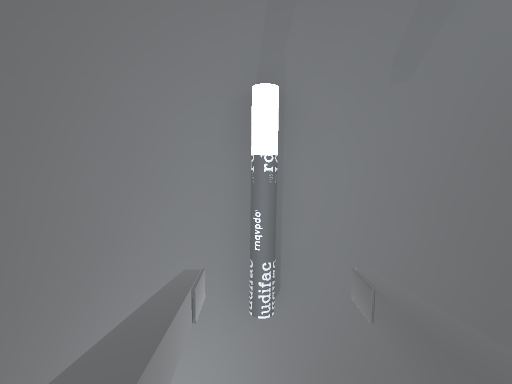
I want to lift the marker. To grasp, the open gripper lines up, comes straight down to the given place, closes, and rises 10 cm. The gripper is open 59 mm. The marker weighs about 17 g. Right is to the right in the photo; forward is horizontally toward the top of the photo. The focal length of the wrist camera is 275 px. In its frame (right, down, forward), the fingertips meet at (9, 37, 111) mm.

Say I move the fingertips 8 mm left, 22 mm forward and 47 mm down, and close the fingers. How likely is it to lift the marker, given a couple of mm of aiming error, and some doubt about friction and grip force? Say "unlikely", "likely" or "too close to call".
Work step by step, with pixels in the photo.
Open fingertips: (205, 210) and (309, 210)
Their height above the table: 23 mm
Way in: clear.
Between the pads: nothing. They close 7 mm short of it.
Answer: unlikely

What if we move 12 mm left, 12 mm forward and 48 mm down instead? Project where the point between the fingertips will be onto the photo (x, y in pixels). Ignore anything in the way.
(250, 227)

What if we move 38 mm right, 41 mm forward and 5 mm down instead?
(370, 180)

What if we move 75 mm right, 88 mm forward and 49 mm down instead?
(407, 91)
